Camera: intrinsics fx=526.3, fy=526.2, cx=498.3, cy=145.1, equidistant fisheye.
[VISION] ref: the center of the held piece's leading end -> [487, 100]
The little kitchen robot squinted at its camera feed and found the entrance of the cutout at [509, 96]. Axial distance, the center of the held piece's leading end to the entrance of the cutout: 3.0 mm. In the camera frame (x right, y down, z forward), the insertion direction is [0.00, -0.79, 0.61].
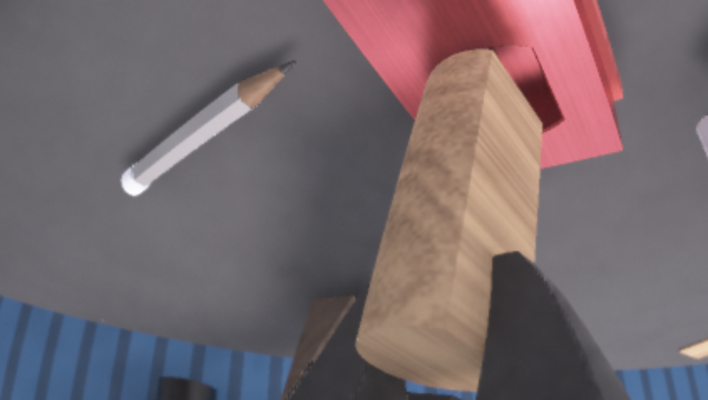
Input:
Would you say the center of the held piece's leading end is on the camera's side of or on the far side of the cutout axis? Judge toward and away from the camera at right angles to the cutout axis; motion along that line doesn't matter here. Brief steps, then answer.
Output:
Tip at [487, 100], cutout at [509, 96]
Gap along the axis ≈ 3.0 mm
Pushed straight in, it lands at [487, 90]
Its miss has a component of 6.0 px towards the camera
Scale that way ≈ 2.99 px/mm
Offset = 6.0 / 2.99 = 2.0 mm
Answer: Camera's side
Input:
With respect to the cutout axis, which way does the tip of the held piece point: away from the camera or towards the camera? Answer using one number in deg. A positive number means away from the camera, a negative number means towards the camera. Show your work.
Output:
If it were straight, the held piece would be seen about 48° from end-on
It's seen about 42° from end-on
Its tail end leans 48 - 42 = 6° towards the camera, so its tip points away from the camera
Answer: 6
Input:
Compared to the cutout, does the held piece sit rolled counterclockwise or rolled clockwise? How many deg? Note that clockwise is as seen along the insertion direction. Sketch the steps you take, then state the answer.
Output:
Across its tip, its midline runs from [446, 115] to [531, 84]
Matched to the cutout, that would run from [442, 110] to [534, 90]
So it's rolled about 9° counterclockwise
Answer: 9 degrees counterclockwise
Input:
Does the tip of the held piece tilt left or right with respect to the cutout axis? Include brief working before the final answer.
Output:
Tip at [487, 100]
50 mm back along its center line: [454, 305]
If it were straight, that would be at [483, 318]
The difference has a component of 28.0 px left
At about 5.96 px/mm, that's 28.0 / 5.96 = 4.7 mm
Its tail end leans asin(4.7 / 50) = 5° that way, so its tip points right
Answer: Right
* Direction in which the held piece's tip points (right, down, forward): [0.09, -0.72, 0.68]
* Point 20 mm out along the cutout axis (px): [511, 167]
